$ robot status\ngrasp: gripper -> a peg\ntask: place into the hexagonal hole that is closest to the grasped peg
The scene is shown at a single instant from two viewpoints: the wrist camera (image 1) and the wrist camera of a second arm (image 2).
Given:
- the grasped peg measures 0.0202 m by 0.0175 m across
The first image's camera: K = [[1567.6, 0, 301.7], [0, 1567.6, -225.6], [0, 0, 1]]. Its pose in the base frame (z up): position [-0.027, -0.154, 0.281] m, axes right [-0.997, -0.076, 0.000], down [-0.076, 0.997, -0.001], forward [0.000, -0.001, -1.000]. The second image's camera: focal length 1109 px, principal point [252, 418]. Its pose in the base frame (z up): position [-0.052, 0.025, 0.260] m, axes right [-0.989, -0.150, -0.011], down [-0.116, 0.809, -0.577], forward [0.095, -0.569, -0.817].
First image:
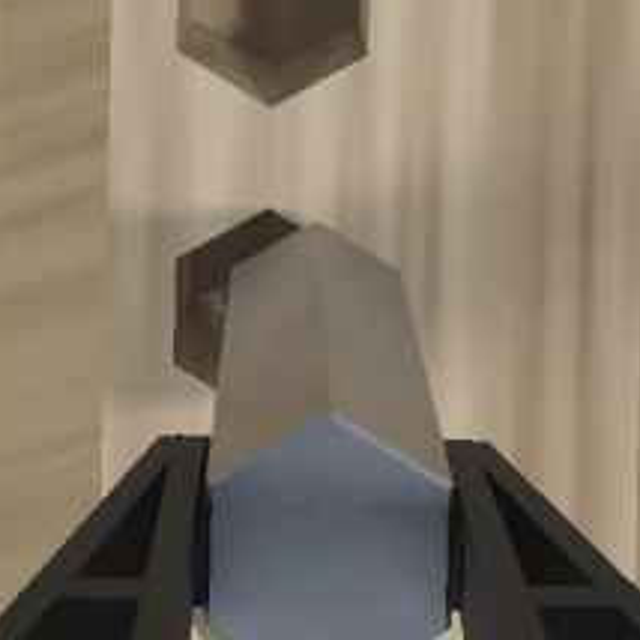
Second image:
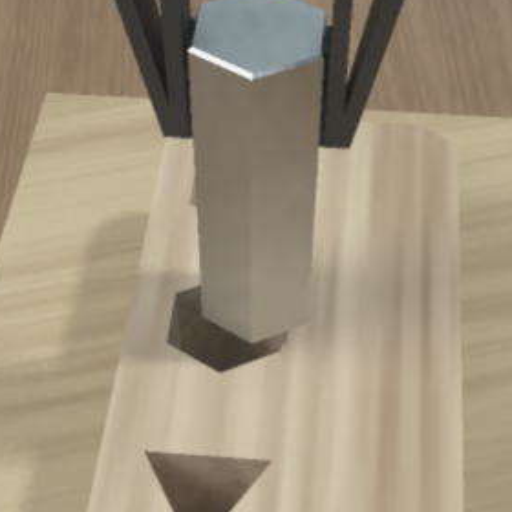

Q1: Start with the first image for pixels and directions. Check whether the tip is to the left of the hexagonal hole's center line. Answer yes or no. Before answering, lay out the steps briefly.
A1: Tip at [315, 317], hexagonal hole at [266, 313]
Gap along the axis ≈ 4.7 mm
Pushed straight in, it lands at [314, 302]
Its miss has a component of 48.0 px to the right
Scale that way ≈ 9.38 px/mm
Offset = 48.0 / 9.38 = 5.1 mm
Answer: no
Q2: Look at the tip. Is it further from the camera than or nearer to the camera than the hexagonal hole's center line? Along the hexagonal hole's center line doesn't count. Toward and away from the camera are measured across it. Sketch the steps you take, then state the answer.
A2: The first image: tip at [315, 317], hexagonal hole at [266, 313]
The second image: tip at [257, 299], hexagonal hole at [227, 321]
Let g be the gap along the axis, d the offset away from the first image's camera, and s the offset to the right in the first image
s ≈ 5.1 mm
In the first image it looks 0.0 mm out along the axis: 0.32 g + 0.94 d - 0.04 s = 0.0
In the second image it looks 3.4 mm out along the axis: 0.65 g - 0.76 d - 0.11 s = 3.4
Solving: g = 4.5 mm, d = -1.3 mm
Answer: nearer
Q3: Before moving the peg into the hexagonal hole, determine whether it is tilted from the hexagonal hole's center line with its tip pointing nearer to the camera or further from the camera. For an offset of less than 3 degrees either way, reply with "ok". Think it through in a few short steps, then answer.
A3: Tip at [315, 317]
50 mm back along its center line: [328, 542]
If it were straight, that would be at [320, 557]
The difference has a component of 15.2 px nearer to the camera
At about 13.94 px/mm, that's 15.2 / 13.94 = 1.1 mm
Its rear end leans asin(1.1 / 50) = 1° that way, so its tip points further from the camera
Answer: ok
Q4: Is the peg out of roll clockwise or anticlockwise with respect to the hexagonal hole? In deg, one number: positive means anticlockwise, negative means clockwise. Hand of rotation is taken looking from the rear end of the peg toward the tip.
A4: 0
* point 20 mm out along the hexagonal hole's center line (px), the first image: [261, 386]
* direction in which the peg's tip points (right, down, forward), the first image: [-0.01, 0.02, 1.00]
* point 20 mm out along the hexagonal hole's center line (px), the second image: [223, 239]
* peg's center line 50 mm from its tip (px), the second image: [259, 43]
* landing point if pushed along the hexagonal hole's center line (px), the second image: [257, 317]
